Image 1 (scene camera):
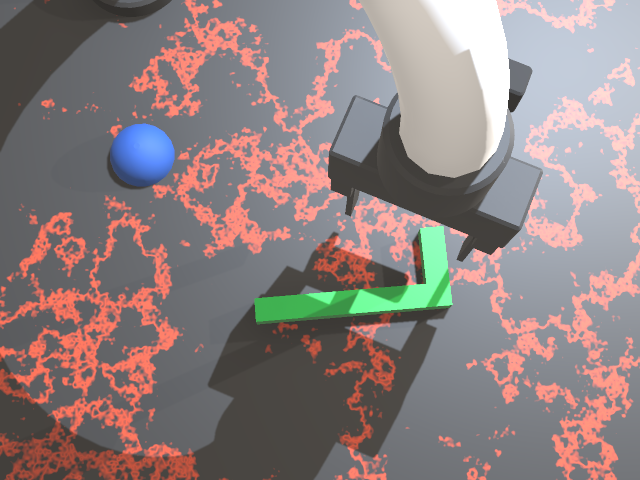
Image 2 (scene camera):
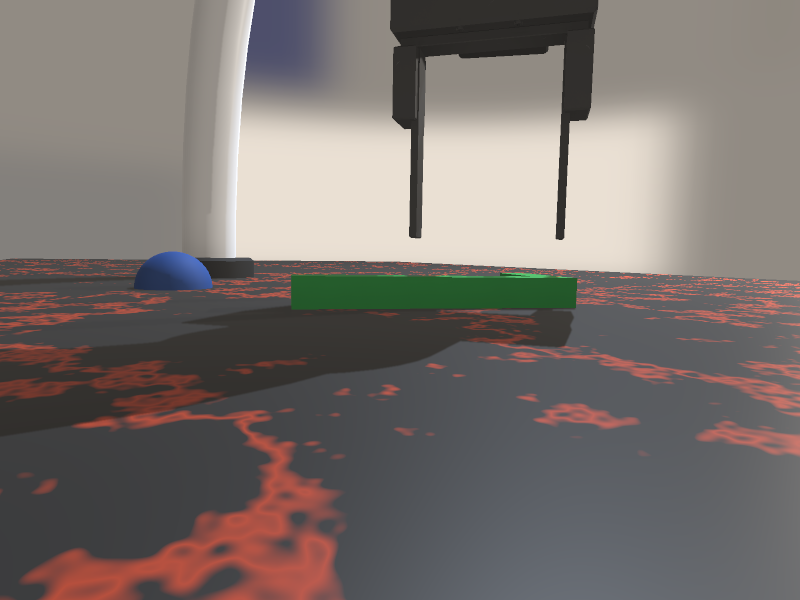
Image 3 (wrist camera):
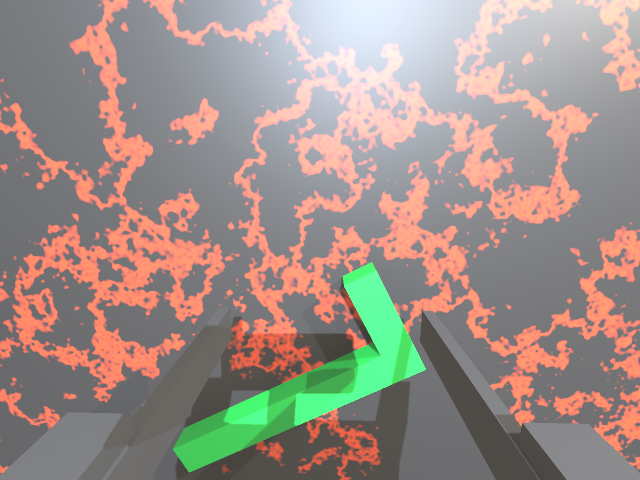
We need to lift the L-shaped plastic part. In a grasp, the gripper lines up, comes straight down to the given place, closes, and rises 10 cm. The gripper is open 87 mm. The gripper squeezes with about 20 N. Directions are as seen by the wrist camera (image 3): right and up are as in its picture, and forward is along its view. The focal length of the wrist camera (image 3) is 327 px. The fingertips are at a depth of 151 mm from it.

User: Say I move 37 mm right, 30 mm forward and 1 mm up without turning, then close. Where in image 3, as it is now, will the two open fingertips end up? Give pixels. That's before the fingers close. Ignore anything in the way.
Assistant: (313, 307) and (471, 309)

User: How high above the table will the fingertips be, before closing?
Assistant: 8 mm

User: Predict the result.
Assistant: It's held firmly, and lifts cleanly.

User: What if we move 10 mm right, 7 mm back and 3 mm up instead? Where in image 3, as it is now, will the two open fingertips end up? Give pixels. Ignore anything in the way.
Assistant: (249, 319) and (447, 322)

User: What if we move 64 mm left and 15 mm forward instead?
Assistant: (113, 314) and (284, 317)
